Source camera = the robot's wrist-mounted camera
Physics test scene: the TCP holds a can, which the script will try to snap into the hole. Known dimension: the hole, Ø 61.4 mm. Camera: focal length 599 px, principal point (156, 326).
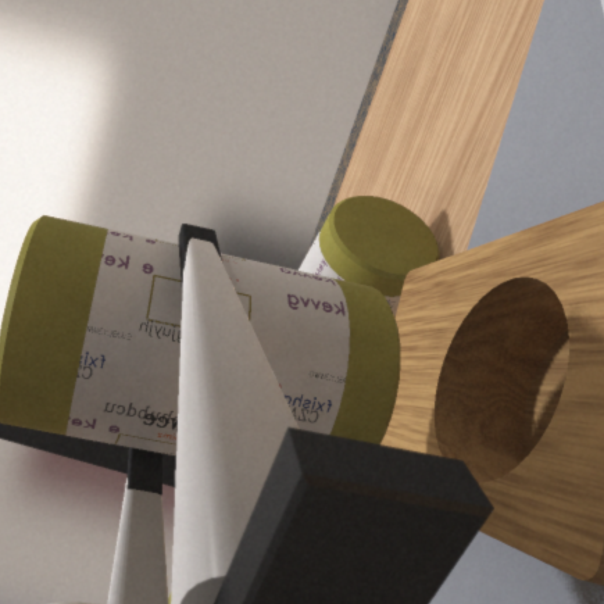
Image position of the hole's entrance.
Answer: (491, 378)
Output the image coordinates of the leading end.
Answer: (350, 384)
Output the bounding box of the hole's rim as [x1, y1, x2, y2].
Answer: [434, 277, 568, 482]
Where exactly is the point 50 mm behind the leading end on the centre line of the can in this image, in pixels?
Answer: (190, 352)
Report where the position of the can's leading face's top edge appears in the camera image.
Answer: (370, 294)
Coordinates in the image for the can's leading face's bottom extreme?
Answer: (330, 474)
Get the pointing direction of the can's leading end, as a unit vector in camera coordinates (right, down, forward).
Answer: [0.97, 0.20, 0.10]
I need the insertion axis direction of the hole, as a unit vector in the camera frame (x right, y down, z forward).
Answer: [0.96, 0.27, 0.01]
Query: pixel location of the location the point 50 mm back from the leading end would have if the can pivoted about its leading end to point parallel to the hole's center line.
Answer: (191, 339)
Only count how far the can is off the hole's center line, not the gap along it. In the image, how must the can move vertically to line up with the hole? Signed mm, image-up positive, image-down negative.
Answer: +13.1 mm
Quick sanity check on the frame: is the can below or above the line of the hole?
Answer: Below
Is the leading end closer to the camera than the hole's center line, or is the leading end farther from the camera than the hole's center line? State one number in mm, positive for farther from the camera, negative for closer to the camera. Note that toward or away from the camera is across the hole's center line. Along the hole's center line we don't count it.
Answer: 5.7
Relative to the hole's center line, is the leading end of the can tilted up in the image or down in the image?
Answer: up
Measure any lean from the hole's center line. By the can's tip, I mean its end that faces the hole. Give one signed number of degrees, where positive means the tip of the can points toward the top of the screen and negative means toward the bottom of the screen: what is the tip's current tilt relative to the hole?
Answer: 3.9
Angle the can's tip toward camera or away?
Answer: toward
